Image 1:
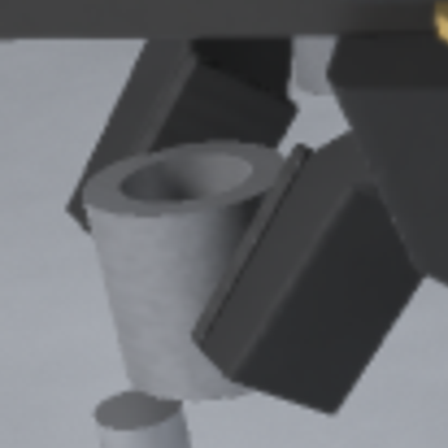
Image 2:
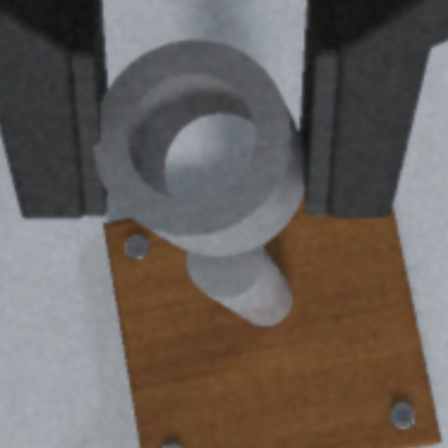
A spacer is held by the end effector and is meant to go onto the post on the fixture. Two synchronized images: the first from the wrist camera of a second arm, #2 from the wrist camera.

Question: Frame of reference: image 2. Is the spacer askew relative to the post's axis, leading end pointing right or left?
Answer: Right

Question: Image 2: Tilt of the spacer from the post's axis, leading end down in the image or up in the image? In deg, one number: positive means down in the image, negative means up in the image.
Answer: 0

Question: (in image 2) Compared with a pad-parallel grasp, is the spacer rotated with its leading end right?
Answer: Yes

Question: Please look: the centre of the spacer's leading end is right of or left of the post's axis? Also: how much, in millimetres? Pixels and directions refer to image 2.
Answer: 0.3 mm left

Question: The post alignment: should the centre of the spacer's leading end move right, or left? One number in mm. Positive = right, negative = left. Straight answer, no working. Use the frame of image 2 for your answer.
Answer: 0.3

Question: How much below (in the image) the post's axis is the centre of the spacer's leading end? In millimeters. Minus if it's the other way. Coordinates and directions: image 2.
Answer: -10.5

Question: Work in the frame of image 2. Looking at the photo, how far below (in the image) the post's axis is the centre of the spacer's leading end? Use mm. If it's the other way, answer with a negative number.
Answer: -10.5
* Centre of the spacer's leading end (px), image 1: [224, 358]
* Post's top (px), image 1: [137, 408]
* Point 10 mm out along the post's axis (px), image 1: [118, 324]
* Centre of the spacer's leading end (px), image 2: [220, 169]
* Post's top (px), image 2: [224, 259]
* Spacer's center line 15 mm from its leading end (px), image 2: [199, 146]
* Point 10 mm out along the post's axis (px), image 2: [215, 250]
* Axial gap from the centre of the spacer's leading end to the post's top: 2.3 mm
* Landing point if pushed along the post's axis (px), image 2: [222, 172]
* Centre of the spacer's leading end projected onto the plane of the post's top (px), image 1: [228, 376]
